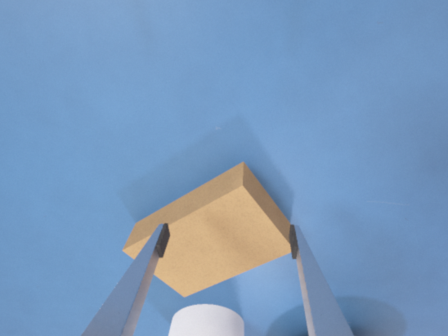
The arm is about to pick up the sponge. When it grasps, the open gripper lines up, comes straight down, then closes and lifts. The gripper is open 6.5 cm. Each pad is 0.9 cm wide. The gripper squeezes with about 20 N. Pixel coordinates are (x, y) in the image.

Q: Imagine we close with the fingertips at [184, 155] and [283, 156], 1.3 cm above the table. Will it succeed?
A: No
